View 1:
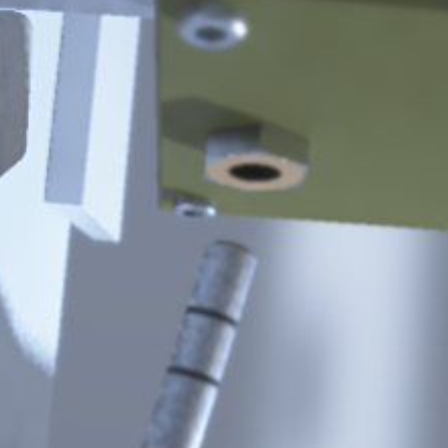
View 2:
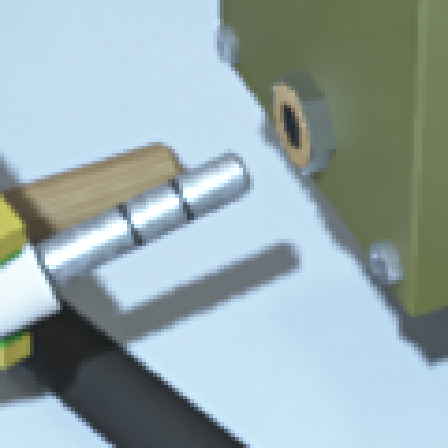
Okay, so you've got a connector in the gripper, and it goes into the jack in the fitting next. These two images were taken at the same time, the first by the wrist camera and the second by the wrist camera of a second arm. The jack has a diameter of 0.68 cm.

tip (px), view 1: (233, 247)
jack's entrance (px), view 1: (254, 172)
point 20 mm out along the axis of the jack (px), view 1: (244, 334)
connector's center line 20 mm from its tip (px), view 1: (184, 402)
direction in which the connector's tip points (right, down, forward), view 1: [0.31, -0.88, 0.36]
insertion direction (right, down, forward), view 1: [0.09, -0.92, 0.38]
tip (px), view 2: (245, 169)
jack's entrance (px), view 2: (291, 125)
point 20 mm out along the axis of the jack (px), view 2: (152, 166)
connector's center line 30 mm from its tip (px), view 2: (41, 269)
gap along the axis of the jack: 8 mm
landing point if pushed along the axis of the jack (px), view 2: (303, 152)
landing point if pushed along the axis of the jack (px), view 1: (237, 182)
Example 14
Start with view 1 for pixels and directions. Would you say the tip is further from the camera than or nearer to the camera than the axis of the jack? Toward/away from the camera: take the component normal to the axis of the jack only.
further
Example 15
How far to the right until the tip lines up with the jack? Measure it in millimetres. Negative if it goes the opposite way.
2
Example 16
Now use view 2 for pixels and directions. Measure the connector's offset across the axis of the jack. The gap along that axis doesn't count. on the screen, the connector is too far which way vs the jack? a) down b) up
a
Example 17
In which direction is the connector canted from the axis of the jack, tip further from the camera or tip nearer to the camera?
nearer
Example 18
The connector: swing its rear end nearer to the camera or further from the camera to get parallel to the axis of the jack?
nearer
